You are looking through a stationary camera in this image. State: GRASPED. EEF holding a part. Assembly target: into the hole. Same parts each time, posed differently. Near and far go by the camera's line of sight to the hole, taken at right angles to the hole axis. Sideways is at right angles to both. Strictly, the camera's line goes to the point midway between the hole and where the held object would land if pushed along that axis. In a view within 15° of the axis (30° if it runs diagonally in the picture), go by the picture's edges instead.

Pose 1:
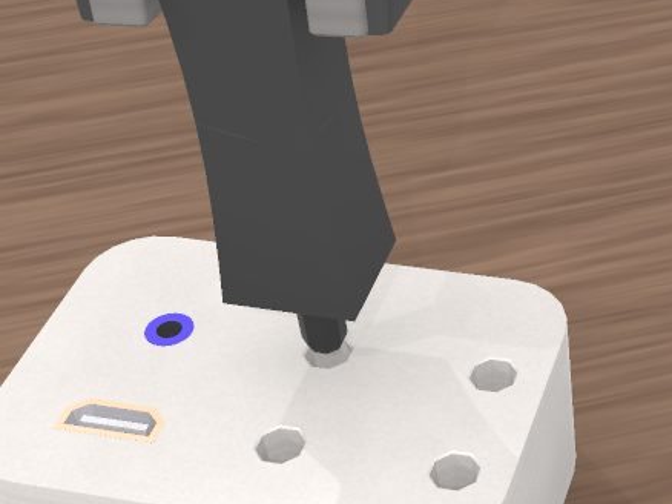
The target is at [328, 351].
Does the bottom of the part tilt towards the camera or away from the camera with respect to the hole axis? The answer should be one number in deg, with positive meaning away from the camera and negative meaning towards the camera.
0
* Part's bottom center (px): [326, 342]
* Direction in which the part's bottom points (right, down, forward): [0.02, 0.69, 0.73]

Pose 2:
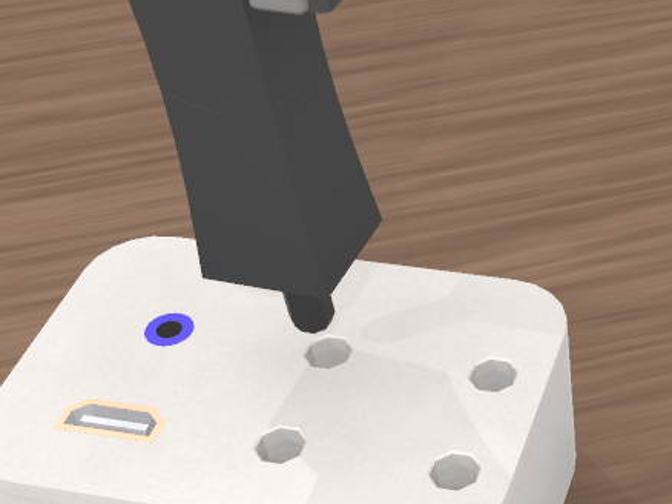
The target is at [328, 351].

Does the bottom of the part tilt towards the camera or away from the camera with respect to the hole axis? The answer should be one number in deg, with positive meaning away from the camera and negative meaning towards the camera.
-1
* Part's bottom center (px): [314, 322]
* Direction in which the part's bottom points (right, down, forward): [0.07, 0.69, 0.72]

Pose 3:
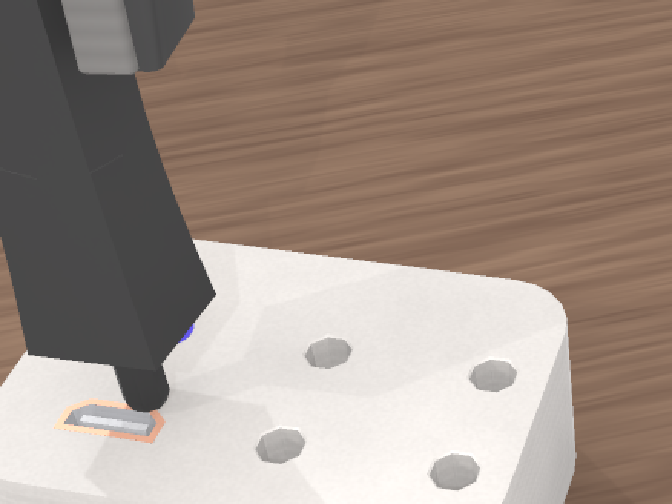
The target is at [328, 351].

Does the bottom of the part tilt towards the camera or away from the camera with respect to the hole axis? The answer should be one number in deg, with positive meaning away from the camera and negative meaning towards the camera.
-6
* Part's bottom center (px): [149, 401]
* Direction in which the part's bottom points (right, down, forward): [0.06, 0.76, 0.65]

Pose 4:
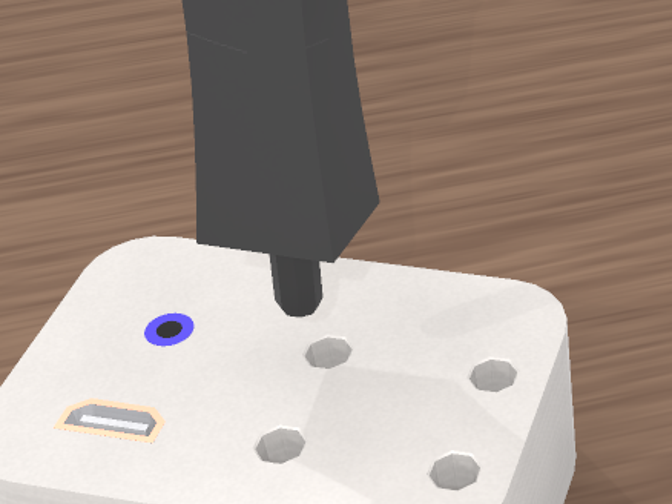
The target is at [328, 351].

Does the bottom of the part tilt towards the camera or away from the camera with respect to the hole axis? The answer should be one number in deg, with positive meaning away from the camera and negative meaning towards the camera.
-9
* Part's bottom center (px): [299, 308]
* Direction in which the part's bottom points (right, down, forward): [-0.03, 0.80, 0.59]

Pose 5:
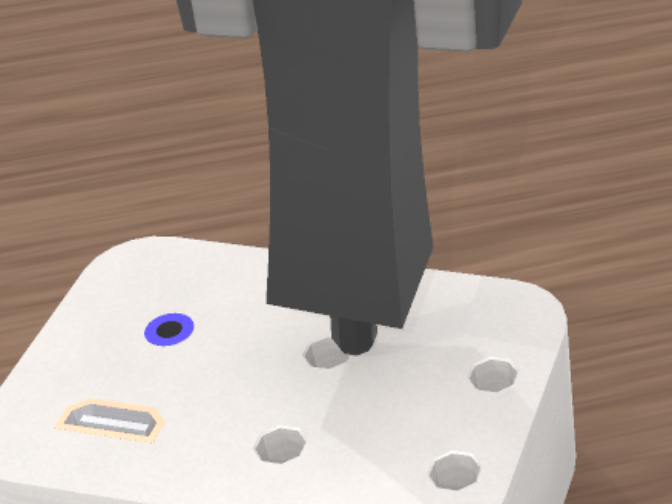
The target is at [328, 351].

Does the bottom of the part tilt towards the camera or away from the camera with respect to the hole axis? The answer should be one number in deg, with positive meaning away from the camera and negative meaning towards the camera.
3
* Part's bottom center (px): [354, 344]
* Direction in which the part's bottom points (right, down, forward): [-0.10, 0.67, 0.74]

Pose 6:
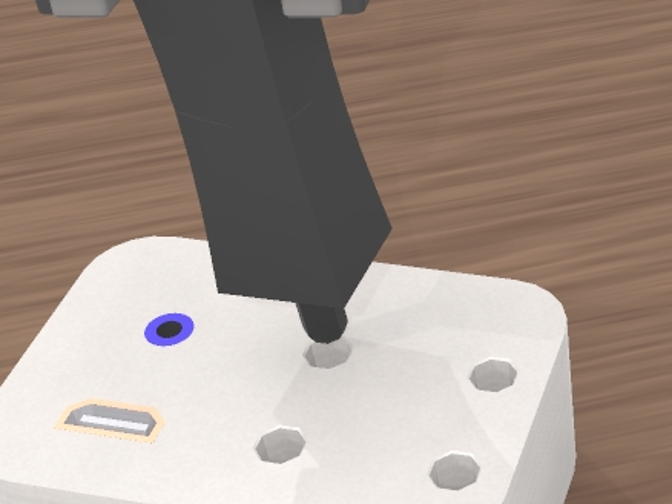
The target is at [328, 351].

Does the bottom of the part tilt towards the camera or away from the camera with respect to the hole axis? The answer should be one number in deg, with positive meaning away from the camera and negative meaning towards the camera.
-2
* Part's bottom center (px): [327, 332]
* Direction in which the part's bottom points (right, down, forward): [0.09, 0.70, 0.71]

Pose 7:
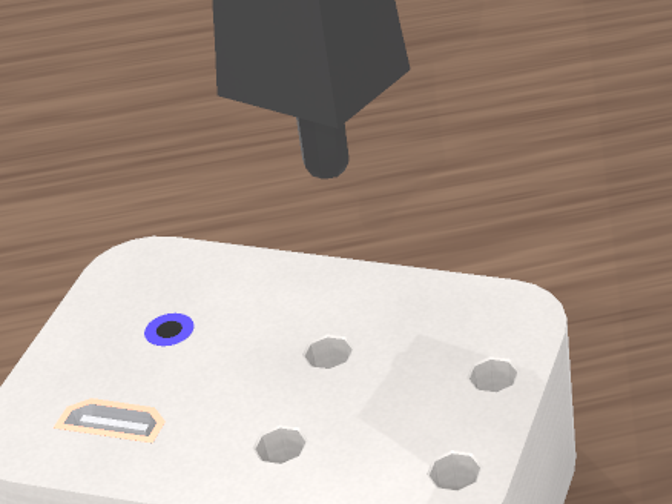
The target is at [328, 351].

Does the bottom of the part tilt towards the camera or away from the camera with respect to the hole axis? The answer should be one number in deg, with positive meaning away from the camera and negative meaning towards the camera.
-4
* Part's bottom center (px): [327, 169]
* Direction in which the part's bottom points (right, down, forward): [-0.01, 0.75, 0.67]

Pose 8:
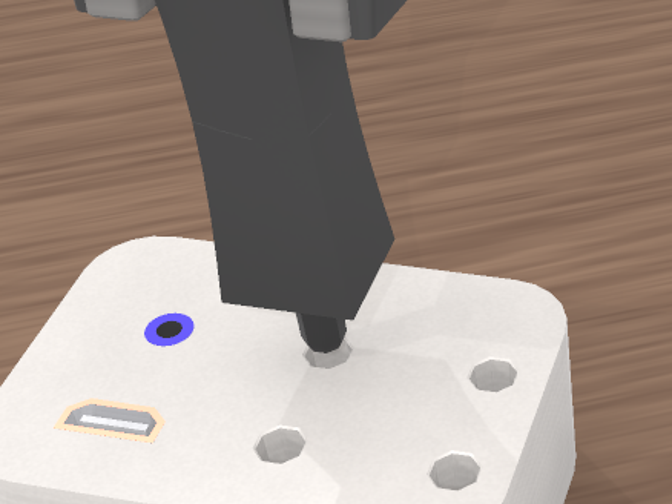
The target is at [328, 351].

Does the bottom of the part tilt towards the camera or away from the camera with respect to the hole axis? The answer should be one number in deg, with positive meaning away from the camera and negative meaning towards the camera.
0
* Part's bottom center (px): [326, 341]
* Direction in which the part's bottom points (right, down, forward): [0.03, 0.69, 0.73]
